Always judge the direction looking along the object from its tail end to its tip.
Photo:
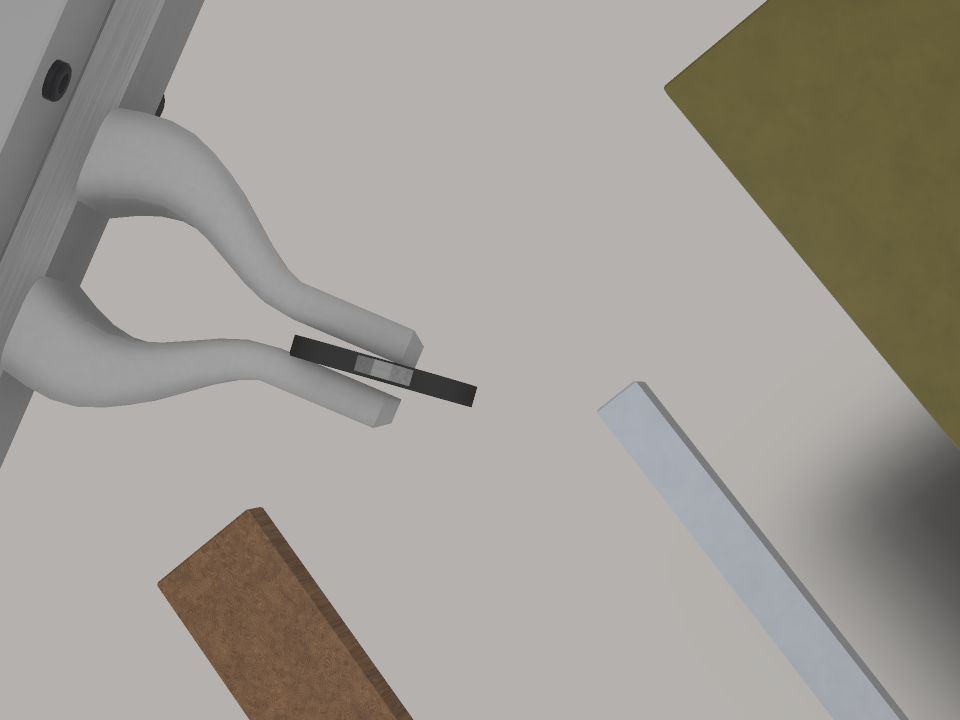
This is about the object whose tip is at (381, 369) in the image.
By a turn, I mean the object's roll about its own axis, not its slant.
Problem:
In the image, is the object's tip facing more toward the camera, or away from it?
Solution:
Toward
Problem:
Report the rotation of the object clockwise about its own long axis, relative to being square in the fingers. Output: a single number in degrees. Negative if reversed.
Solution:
7.0
